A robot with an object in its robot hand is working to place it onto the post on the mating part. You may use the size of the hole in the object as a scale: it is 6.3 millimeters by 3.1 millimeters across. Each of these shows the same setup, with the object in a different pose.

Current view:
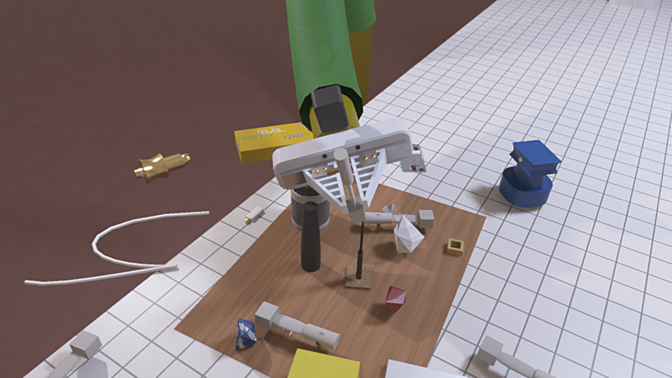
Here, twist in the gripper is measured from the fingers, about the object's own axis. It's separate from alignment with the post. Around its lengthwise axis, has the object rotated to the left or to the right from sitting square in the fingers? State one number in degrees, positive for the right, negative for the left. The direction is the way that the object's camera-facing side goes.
0
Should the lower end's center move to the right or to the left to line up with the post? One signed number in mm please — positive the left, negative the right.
-5.5
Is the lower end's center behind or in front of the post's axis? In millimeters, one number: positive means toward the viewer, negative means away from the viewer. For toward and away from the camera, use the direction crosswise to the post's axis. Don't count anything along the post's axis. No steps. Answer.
-0.9
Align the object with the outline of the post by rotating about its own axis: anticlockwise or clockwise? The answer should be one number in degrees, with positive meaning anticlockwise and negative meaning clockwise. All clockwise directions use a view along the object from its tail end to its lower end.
-13
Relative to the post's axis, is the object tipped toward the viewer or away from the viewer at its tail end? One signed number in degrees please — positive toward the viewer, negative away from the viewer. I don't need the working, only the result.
8
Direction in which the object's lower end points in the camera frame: [0.21, 0.69, 0.69]

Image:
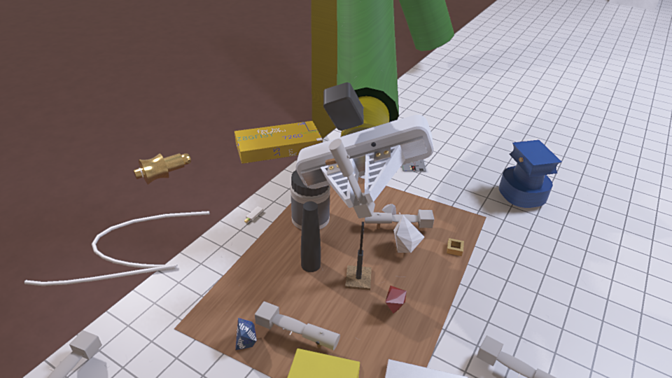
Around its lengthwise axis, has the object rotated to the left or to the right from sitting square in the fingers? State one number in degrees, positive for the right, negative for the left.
-7
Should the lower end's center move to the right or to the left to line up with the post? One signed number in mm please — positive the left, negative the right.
2.8
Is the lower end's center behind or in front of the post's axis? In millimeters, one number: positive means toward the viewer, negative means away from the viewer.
-0.6
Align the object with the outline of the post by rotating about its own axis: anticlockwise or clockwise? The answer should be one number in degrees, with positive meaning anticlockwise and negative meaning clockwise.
7
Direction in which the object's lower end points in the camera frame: [0.37, 0.75, 0.55]

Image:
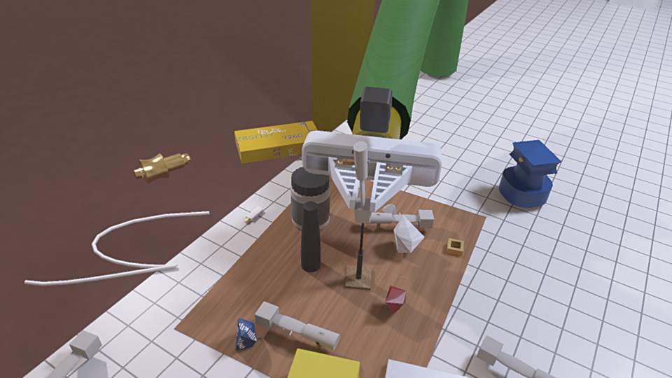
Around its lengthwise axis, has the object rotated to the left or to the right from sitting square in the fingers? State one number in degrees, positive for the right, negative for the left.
0
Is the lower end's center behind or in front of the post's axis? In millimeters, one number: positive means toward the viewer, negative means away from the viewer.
1.3
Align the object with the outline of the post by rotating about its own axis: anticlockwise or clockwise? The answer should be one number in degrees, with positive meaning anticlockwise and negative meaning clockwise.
4
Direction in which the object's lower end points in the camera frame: [0.06, 0.79, 0.61]

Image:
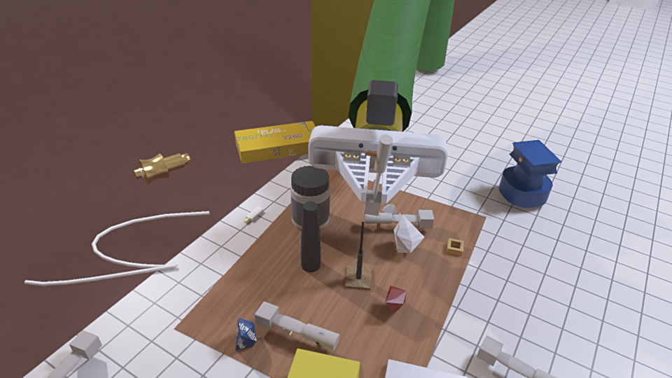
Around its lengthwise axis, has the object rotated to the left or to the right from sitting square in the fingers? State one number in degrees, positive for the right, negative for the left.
0
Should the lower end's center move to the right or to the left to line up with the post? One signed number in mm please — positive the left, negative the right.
6.9
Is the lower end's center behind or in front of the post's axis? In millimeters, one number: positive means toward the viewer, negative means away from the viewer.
-7.3
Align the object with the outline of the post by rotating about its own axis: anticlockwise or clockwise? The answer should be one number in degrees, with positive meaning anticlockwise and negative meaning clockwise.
1
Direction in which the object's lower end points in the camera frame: [-0.12, 0.78, 0.62]

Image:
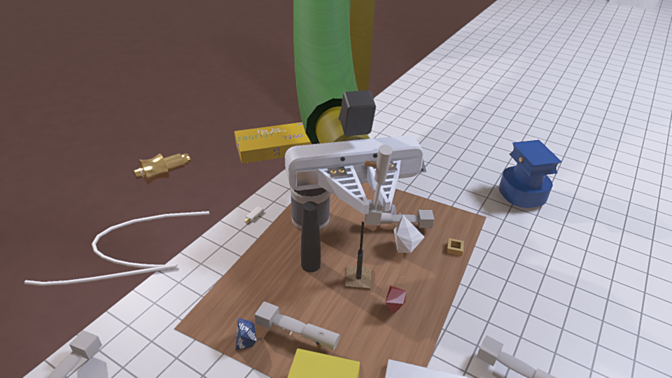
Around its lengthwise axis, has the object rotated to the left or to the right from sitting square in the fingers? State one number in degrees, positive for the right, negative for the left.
-17
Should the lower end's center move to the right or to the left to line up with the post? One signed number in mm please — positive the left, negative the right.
8.5
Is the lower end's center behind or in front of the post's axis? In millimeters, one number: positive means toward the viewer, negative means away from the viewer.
0.2
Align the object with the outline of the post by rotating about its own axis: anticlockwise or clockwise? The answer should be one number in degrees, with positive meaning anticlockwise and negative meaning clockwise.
-1
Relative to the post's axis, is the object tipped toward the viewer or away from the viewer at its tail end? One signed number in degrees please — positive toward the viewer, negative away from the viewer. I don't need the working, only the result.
0
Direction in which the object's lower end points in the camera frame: [-0.10, 0.78, 0.62]

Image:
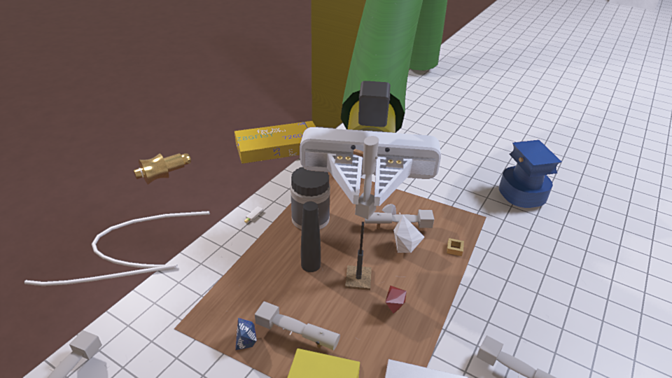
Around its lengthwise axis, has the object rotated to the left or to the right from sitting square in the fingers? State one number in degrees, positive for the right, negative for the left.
-25
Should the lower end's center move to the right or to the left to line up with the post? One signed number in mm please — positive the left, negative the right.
1.6
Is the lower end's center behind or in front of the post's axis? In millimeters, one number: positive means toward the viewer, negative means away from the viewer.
0.0
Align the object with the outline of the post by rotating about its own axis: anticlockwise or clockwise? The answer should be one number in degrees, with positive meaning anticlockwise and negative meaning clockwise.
25
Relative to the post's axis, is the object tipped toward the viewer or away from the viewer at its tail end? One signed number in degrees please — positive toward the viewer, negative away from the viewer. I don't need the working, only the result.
0
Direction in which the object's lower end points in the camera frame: [-0.03, 0.79, 0.62]

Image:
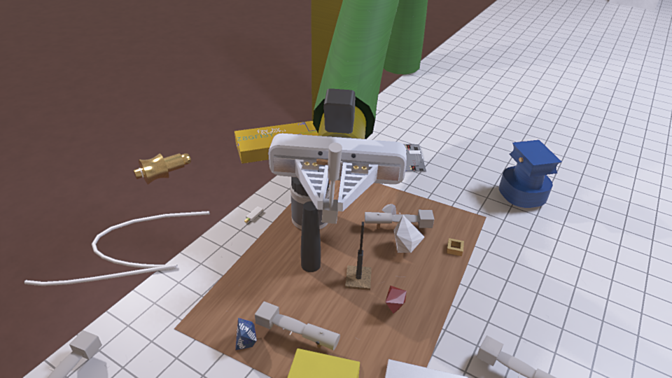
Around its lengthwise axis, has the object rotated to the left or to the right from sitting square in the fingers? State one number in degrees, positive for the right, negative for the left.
1
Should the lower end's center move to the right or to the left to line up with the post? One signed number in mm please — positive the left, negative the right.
-32.2
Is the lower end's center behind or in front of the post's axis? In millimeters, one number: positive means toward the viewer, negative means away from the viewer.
-2.3
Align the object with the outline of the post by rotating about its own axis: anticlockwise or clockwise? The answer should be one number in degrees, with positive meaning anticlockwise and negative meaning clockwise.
0
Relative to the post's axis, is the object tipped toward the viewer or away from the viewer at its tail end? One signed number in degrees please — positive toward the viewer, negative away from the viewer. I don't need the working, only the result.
-1
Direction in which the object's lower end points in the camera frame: [-0.07, 0.80, 0.60]

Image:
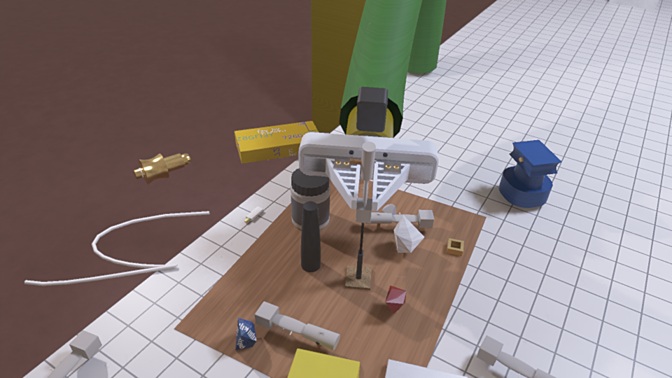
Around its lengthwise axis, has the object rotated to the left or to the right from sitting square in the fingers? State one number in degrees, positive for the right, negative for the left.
0
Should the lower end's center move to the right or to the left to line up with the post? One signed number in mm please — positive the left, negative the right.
0.0
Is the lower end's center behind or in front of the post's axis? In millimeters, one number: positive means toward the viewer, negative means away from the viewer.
0.0
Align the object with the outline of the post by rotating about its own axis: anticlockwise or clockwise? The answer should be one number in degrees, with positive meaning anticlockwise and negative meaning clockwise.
0
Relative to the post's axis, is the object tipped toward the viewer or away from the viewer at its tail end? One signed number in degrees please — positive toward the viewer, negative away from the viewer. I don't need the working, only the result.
0
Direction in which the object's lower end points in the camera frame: [-0.03, 0.79, 0.62]
